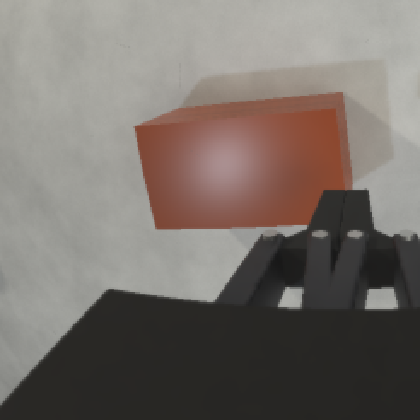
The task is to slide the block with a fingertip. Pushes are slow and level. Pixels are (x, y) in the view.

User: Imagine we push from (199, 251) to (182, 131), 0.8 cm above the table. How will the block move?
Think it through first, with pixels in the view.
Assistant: In the view, it goes mostly up.
The center of mass is at (251, 158). Projected to the push's height, it's at (260, 148).
The push's line passes left of the center of mass.
Pushing up, left of the center of mass, turns it clockwise.
Answer: It slides, and turns clockwise by about 40° (seen from above).
